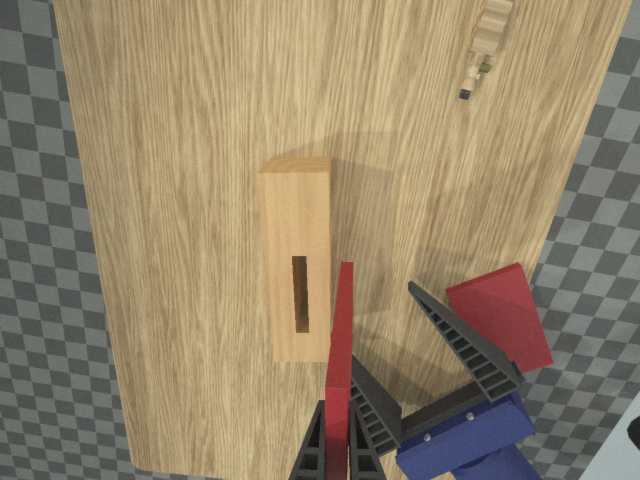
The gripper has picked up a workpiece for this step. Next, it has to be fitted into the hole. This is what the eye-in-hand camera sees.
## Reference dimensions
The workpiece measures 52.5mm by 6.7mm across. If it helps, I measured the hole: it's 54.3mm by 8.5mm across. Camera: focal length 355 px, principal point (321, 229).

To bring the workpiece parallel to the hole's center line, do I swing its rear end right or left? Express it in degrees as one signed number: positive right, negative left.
3.7

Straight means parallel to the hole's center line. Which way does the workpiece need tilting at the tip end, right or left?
Left

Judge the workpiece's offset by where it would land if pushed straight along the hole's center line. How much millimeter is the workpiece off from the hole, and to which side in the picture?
27.0 mm to the right

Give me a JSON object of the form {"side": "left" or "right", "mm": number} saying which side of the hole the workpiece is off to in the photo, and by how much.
{"side": "right", "mm": 27.0}

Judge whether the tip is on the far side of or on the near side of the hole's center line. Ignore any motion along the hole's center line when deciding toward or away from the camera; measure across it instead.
Near side

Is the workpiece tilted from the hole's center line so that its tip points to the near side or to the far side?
Far side

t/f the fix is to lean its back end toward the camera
false
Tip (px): (346, 305)
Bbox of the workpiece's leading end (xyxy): [340, 261, 353, 345]
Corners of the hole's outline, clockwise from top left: (291, 256), (306, 256), (309, 333), (295, 332)
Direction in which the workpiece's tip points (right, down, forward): [0.10, -0.31, 0.95]
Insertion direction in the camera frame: [0.04, -0.38, 0.92]
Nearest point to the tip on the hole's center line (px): (298, 310)
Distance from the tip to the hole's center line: 27.6 mm
